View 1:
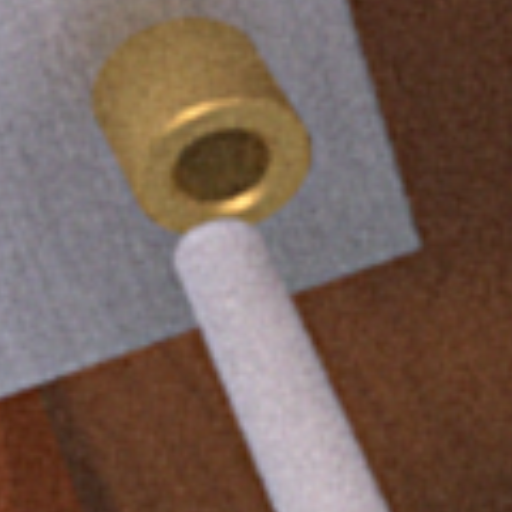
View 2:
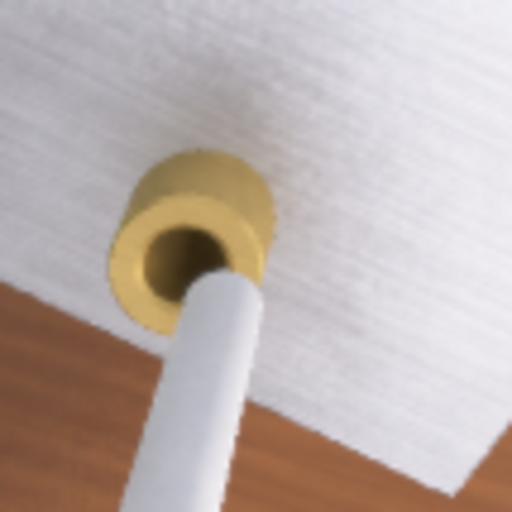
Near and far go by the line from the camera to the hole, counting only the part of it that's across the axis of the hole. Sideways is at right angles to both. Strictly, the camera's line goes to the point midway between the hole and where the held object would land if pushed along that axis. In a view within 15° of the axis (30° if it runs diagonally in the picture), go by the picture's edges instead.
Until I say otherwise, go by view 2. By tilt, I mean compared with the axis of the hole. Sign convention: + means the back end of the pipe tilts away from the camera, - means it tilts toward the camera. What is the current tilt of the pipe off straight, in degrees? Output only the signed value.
-3
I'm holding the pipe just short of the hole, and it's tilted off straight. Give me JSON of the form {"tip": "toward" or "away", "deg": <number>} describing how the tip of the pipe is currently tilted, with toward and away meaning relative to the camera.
{"tip": "away", "deg": 3}
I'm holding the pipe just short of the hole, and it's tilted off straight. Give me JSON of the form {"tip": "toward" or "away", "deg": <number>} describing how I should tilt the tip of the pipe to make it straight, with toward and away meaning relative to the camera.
{"tip": "toward", "deg": 3}
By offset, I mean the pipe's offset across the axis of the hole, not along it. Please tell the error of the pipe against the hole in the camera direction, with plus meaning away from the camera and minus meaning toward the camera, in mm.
-3.0 mm
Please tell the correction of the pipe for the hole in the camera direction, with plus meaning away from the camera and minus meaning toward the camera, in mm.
+3.0 mm
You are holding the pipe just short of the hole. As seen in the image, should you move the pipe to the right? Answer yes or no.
No
